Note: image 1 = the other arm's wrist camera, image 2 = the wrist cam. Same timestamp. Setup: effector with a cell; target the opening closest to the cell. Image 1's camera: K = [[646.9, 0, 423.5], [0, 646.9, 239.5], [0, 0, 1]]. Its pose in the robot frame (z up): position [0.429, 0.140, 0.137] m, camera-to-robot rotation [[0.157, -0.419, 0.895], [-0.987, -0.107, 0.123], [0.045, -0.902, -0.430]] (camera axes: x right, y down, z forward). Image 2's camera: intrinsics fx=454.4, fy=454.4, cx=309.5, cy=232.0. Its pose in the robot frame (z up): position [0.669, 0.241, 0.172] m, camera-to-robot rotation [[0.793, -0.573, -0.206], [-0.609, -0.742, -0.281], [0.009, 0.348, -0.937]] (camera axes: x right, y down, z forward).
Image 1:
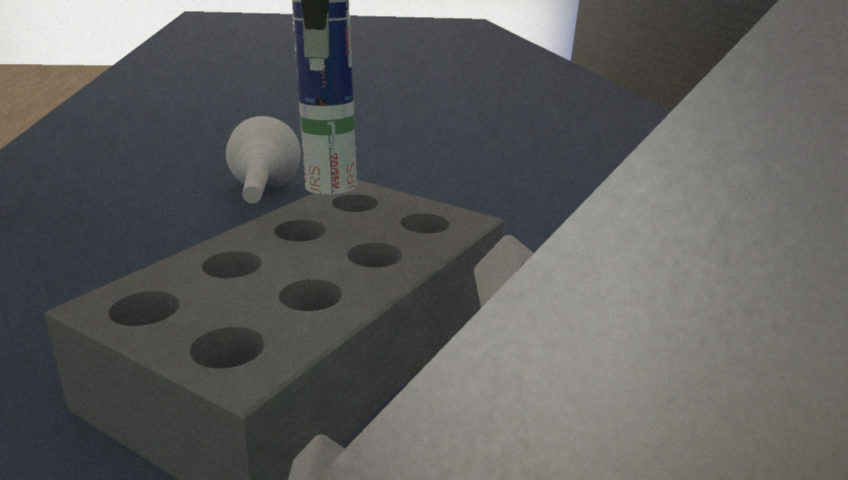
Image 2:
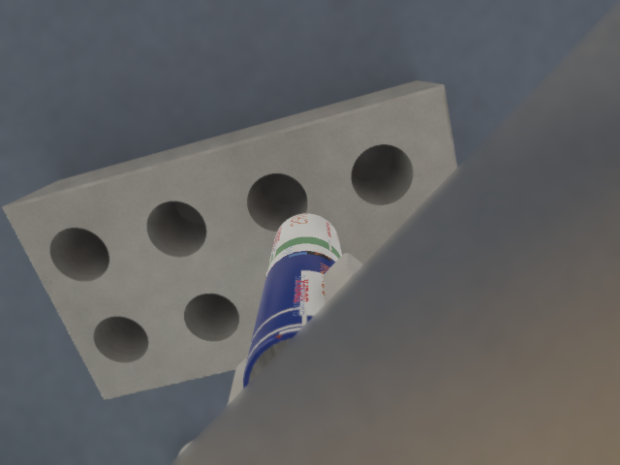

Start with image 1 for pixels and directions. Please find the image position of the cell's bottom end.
(331, 187)

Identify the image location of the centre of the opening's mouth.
(300, 230)

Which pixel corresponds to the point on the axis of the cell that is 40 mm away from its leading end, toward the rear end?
(324, 73)

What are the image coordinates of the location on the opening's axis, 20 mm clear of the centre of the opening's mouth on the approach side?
(298, 179)

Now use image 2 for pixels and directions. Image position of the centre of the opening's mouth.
(277, 203)

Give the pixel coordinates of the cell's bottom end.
(306, 244)

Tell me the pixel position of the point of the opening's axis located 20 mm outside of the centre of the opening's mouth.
(273, 224)

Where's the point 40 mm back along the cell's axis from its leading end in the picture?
(306, 308)

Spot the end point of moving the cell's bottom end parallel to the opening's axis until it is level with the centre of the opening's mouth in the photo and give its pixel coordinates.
(306, 224)

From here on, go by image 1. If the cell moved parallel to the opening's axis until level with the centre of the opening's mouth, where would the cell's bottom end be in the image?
(332, 230)

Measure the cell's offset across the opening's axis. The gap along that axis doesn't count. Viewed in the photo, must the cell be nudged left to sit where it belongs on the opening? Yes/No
Yes

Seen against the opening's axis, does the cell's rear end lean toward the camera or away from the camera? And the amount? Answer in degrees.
away, 2°

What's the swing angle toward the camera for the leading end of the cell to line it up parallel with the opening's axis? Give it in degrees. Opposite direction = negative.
-2

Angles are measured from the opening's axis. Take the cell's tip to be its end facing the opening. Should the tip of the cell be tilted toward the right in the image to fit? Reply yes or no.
no
